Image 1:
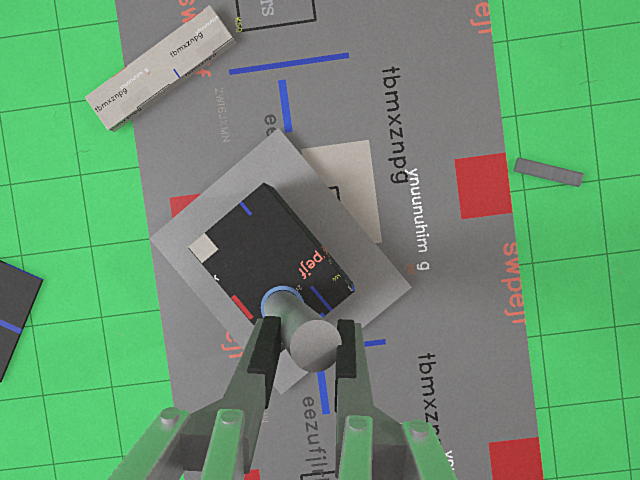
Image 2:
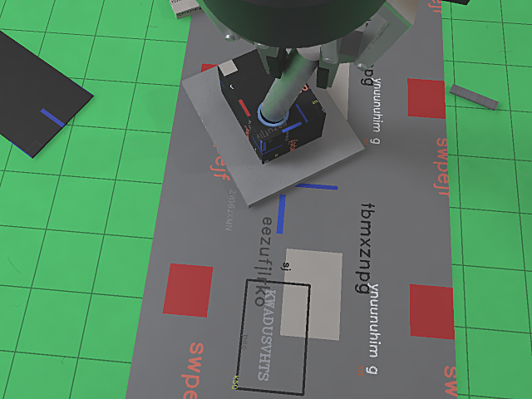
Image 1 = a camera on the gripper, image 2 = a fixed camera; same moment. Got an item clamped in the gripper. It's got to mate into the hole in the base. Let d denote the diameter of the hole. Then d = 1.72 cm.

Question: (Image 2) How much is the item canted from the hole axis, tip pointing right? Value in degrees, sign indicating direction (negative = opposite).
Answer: -15.5
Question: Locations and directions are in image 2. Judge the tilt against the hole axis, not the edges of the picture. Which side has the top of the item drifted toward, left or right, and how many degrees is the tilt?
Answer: Right, 15.5°
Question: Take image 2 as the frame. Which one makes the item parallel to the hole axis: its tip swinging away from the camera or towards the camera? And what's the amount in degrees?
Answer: 2.2 deg towards
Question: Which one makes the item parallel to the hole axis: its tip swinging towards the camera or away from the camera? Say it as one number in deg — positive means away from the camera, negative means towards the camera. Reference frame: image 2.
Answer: -2.2
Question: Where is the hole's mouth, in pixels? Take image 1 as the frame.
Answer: x=282, y=307
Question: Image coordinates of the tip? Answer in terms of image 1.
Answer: x=281, y=308
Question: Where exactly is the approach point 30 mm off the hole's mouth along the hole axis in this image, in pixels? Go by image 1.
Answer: x=273, y=321
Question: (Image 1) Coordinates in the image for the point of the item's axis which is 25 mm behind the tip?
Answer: x=290, y=318
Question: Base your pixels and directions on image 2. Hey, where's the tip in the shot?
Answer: x=273, y=110
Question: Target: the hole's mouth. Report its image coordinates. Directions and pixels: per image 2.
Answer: x=273, y=112
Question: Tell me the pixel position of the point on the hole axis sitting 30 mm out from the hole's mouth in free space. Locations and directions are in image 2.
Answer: x=273, y=86
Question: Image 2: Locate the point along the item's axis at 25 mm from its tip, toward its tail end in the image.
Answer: x=284, y=91
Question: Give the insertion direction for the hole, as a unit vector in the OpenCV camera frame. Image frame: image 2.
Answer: [0.01, 0.35, 0.94]
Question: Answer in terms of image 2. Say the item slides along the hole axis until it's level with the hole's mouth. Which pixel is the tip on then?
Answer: x=273, y=112
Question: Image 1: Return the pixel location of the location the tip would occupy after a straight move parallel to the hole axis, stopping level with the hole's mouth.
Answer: x=282, y=307
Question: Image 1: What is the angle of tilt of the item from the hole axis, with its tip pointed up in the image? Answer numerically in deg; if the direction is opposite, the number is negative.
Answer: -1.1
